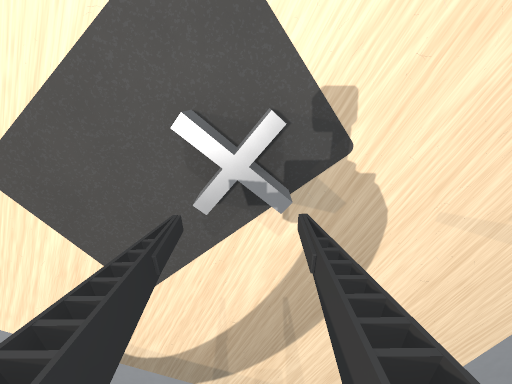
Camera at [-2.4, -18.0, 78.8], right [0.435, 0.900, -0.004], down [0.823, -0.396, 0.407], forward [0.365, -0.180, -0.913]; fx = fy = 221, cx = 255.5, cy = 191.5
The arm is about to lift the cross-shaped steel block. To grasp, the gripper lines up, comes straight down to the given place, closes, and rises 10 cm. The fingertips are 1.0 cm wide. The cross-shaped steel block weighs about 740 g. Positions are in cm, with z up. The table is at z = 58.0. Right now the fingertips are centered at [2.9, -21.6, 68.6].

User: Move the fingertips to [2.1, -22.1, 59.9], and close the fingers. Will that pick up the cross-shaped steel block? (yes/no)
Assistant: yes
